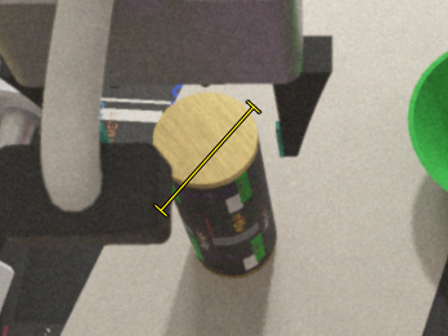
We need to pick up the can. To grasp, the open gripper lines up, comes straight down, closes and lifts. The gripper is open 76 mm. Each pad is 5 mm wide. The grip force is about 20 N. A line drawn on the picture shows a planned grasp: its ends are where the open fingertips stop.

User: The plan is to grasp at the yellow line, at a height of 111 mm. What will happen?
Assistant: It's held firmly, and lifts cleanly.
